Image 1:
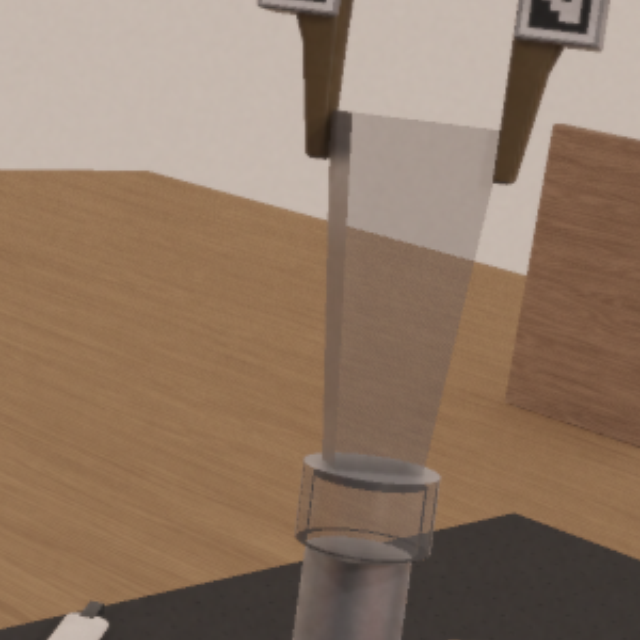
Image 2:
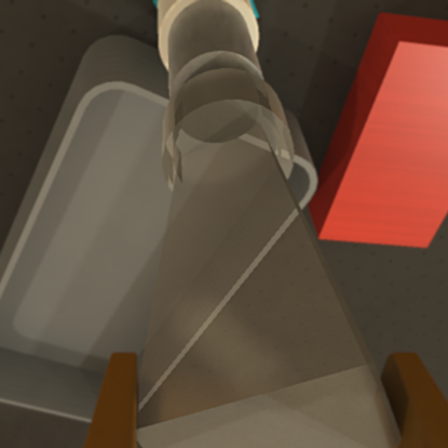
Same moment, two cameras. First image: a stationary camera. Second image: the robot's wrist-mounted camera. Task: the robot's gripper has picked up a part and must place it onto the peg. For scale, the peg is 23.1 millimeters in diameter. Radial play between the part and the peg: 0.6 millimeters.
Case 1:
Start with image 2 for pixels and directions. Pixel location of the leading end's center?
[222, 127]

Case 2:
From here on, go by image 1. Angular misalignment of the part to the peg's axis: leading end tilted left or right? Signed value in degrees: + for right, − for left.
0

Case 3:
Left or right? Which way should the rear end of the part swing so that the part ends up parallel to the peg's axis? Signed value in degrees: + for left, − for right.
0

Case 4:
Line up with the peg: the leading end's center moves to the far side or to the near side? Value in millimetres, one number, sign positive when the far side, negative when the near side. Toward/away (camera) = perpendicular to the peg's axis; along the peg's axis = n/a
6

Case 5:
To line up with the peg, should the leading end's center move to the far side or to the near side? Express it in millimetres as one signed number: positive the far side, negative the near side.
6

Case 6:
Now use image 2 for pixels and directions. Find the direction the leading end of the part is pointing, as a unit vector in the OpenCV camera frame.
[0.01, -0.66, 0.75]

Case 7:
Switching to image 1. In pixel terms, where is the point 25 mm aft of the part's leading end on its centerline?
[376, 428]

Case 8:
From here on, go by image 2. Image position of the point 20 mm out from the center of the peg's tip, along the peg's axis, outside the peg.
[224, 139]

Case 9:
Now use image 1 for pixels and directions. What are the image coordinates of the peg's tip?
[358, 550]

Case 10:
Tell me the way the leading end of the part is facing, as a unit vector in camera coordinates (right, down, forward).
[-0.12, 0.99, 0.07]

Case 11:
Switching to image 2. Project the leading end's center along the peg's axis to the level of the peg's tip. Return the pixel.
[222, 121]

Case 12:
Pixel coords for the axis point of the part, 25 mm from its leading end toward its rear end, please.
[230, 182]

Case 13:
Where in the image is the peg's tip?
[217, 99]

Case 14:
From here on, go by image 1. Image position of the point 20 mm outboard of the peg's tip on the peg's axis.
[371, 459]

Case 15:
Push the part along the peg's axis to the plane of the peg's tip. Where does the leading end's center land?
[360, 557]

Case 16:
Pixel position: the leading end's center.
[361, 544]
